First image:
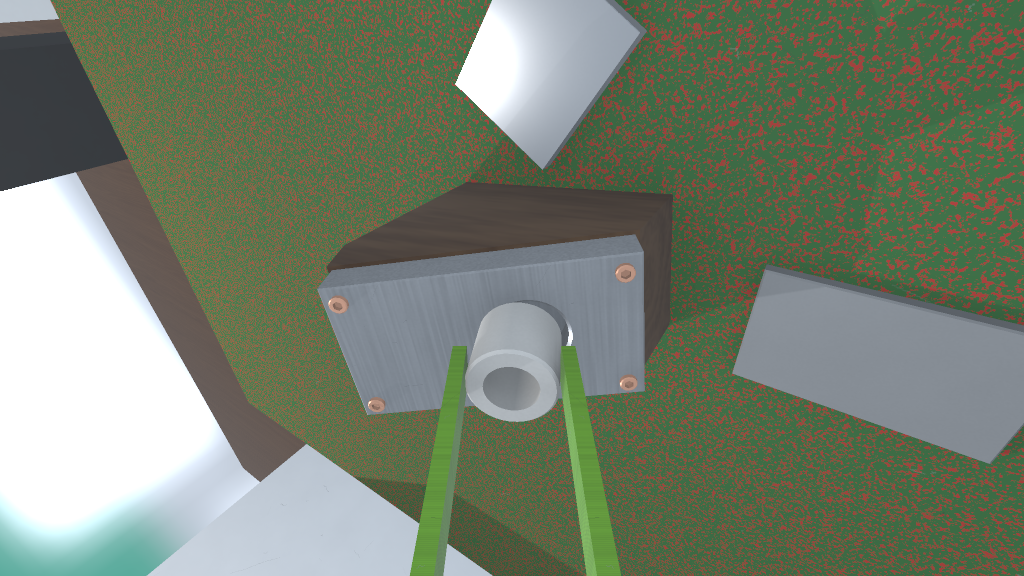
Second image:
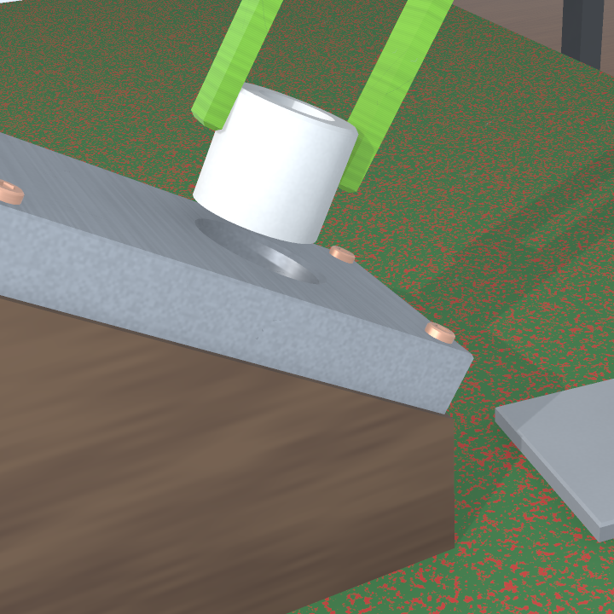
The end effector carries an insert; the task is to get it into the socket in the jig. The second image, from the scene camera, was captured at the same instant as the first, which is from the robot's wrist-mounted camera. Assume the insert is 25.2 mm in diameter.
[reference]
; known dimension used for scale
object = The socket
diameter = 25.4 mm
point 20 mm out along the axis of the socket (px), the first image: (528, 379)
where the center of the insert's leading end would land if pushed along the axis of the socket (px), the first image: (520, 328)
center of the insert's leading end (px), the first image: (519, 337)
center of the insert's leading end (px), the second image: (255, 216)
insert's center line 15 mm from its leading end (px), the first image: (514, 370)
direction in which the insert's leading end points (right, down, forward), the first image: [0.11, -0.51, 0.85]
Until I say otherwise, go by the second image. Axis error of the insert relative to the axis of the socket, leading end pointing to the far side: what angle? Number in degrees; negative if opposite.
3
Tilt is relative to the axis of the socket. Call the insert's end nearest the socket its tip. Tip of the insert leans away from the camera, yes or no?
Yes
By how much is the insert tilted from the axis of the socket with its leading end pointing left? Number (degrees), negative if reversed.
-4
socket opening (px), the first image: (528, 337)
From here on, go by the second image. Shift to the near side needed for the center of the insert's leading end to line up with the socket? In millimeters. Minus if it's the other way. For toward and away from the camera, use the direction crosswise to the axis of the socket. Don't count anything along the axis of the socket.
2.3
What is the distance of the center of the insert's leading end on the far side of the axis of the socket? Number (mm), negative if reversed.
2.3
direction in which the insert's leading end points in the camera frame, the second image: [-0.36, 0.89, 0.27]
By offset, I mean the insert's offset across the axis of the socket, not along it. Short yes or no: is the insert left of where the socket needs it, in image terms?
Yes
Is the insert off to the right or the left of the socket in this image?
The left
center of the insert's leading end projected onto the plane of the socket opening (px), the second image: (244, 240)
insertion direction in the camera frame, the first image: [0.03, -0.49, 0.87]
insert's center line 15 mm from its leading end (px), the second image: (282, 143)
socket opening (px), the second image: (261, 250)
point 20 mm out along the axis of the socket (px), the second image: (305, 154)
